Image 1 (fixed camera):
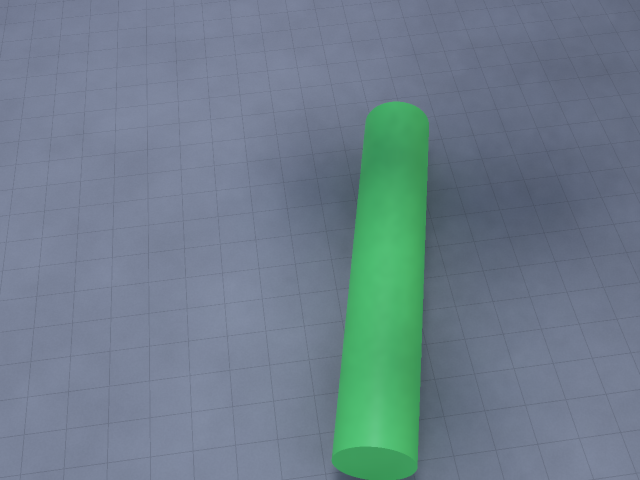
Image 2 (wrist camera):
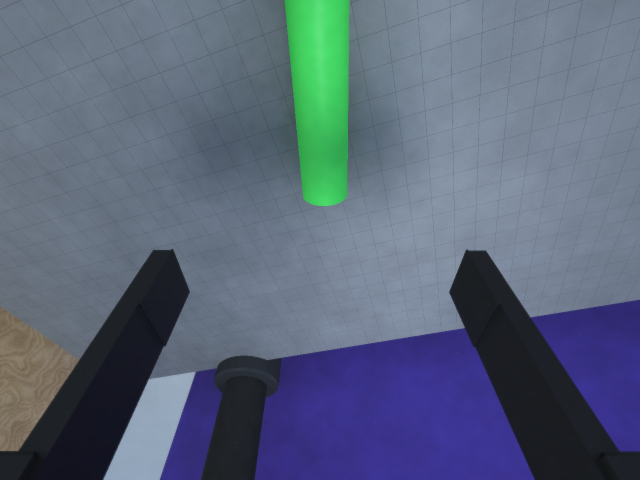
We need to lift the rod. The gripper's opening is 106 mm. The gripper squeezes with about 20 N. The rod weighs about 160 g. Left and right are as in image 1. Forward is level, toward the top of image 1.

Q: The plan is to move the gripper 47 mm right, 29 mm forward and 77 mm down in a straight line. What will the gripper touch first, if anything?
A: Nothing
